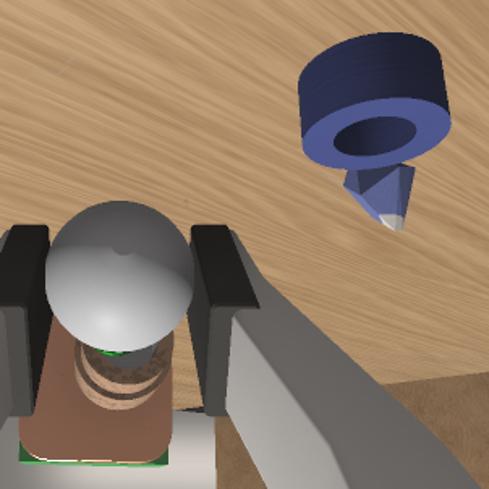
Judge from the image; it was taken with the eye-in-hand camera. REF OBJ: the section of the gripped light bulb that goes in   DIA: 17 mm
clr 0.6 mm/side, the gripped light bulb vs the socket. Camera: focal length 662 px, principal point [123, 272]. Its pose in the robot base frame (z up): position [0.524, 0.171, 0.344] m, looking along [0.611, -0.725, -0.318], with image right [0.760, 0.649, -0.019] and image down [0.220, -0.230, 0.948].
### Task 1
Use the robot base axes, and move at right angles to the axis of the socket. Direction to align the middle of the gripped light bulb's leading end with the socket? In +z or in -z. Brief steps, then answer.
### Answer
Move right ≈ 4.5 mm, along [0.80, 0.59, -0.02]
Move down in the image ≈ 0.8 mm, along [0.02, 0.01, 1.00]
z: 4.5 × -0.02 + 0.8 × 1.0 = 0.7 mm
So: +z

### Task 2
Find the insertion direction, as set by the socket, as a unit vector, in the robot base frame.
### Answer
[0.59, -0.80, 0.00]

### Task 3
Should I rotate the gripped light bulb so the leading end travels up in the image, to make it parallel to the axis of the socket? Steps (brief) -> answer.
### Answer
Leading end at [114, 327]
50 mm back along its center line: [122, 252]
If it were straight, that would be at [128, 270]
The difference has a component of 17.4 px up in the image
At about 4.59 px/mm, that's 17.4 / 4.59 = 3.8 mm
Its back end leans asin(3.8 / 50) = 4° that way, so its leading end points down in the image
So: Yes

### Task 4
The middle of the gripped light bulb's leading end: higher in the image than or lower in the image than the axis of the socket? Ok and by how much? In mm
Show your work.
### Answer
Leading end at [114, 327], socket at [127, 338]
Gap along the axis ≈ 8.9 mm
Pushed straight in, it lands at [112, 335]
Its miss has a component of 2.8 px up in the image
Scale that way ≈ 3.39 px/mm
Offset = 2.8 / 3.39 = 0.8 mm
So: 0.8 mm higher

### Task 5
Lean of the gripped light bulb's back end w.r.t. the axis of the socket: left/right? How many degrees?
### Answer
1° left

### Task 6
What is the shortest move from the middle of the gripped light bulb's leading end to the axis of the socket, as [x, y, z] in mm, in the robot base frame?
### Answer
[3.6, 2.7, 0.7]

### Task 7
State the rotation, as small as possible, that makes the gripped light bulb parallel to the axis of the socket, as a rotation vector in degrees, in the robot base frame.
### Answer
[3, 3, -1]

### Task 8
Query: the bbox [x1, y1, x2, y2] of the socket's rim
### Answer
[96, 307, 158, 369]

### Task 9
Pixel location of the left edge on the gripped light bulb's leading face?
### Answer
[86, 327]

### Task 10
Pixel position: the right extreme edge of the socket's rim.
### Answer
[159, 338]

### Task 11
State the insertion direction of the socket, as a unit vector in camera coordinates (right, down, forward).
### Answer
[-0.07, 0.32, 0.95]

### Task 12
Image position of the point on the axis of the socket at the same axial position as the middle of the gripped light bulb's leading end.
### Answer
[130, 330]
